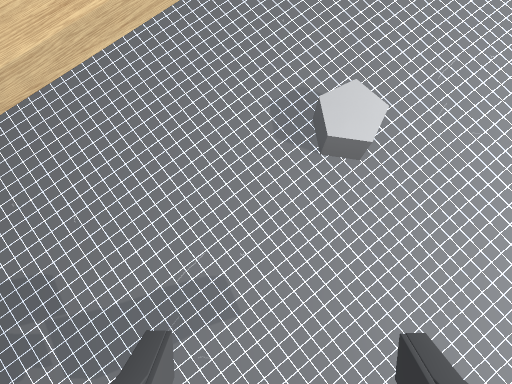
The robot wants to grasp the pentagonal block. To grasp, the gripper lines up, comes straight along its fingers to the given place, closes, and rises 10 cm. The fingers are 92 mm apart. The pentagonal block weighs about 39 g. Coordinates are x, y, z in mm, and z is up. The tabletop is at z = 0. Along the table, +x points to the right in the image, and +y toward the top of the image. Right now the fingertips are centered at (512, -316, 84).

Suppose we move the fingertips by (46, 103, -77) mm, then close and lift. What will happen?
The fingers miss it, and close on air.
